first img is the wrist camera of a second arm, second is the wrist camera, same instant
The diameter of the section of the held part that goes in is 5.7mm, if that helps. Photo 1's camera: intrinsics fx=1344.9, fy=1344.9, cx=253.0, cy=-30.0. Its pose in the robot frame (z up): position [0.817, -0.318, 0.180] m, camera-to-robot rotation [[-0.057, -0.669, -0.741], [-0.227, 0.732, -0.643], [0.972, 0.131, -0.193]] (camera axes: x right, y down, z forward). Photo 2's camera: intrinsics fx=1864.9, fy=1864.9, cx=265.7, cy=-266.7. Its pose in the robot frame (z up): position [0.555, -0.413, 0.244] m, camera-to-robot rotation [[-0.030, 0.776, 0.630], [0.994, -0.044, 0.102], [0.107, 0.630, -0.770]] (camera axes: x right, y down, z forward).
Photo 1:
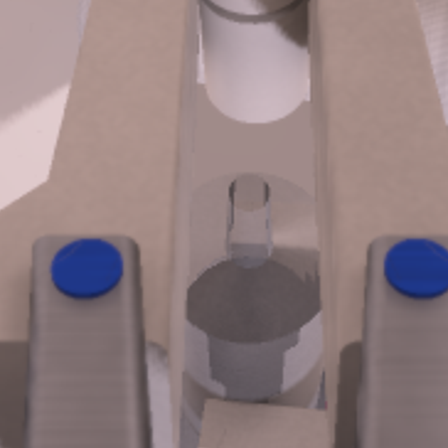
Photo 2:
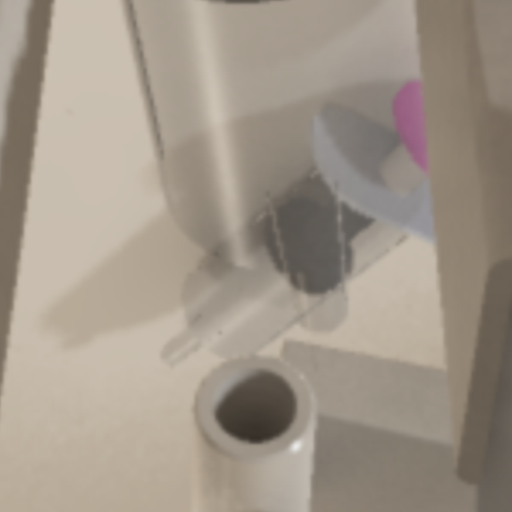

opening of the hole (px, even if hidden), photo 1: (257, 83)
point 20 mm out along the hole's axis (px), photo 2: (260, 262)
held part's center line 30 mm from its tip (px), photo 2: (281, 53)
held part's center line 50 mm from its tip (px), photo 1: (249, 337)
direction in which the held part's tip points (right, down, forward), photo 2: [0.12, 0.82, 0.56]
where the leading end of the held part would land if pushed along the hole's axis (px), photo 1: (245, 124)
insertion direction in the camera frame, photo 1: [-0.02, -0.66, -0.75]
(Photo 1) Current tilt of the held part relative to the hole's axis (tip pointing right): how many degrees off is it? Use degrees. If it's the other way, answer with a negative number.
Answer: 1
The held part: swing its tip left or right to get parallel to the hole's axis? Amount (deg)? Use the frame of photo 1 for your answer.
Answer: left, 1°
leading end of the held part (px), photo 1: (249, 192)
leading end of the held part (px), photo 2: (321, 310)
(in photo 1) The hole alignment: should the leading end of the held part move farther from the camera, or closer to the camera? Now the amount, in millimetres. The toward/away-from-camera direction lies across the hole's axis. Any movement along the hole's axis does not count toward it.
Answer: farther, 5.2 mm
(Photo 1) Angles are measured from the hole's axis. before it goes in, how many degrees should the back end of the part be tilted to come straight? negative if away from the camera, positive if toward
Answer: +8°
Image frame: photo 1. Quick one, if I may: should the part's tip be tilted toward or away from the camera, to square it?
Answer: Away
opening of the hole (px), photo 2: (254, 405)
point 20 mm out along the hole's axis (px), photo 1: (260, 186)
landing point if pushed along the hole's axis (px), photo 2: (315, 400)
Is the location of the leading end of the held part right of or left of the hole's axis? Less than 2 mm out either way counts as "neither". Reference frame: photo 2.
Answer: right
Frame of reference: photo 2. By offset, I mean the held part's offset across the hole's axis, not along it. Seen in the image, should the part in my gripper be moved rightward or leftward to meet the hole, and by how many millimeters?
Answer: Leftward, 5.3 mm
